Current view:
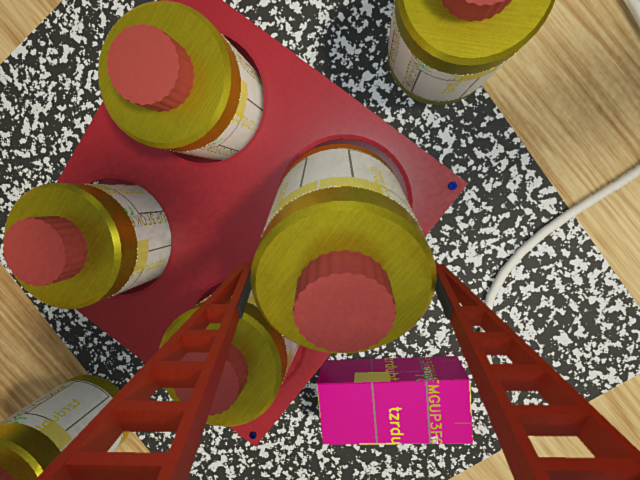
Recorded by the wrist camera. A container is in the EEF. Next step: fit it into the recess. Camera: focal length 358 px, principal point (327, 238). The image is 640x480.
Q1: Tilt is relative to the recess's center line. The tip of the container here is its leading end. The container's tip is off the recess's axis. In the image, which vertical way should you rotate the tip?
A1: Down
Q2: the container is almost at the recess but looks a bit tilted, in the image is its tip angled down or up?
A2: its tip is angled up.
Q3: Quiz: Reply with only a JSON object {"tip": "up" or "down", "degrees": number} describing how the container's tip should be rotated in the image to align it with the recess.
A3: {"tip": "down", "degrees": 21}
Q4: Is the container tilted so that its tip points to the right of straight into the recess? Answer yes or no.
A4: no
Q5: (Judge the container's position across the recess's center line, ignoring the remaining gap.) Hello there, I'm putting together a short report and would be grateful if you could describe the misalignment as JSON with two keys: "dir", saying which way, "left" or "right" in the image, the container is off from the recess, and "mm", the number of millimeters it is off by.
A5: {"dir": "left", "mm": 1}
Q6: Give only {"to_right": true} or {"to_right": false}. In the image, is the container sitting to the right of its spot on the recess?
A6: {"to_right": false}
